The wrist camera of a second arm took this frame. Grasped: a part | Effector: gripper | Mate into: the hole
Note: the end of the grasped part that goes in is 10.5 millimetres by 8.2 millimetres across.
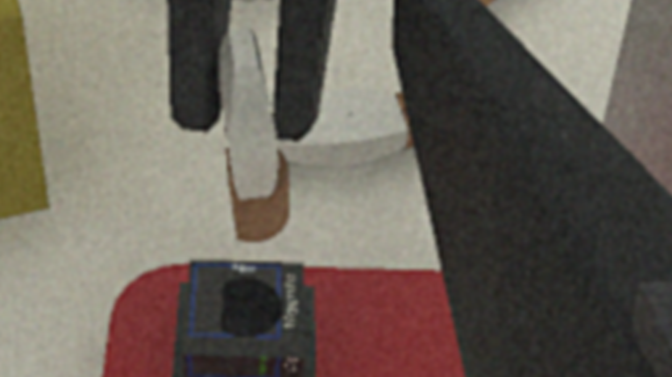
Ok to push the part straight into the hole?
No. Tilt the part's rear end 2° right and 6° away from the camera, pivoting on its tip. Roll it 9° clockwise, as seen from its rear end. Move the part 0.13 cm left. Then guide it straight in.

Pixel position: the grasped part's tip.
(253, 213)

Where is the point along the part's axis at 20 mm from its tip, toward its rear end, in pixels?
(248, 125)

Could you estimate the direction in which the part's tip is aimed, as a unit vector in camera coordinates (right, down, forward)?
[0.07, 0.69, 0.72]

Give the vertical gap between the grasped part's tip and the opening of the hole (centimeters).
2.09

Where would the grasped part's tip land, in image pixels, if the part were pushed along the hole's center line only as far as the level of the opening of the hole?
(253, 305)
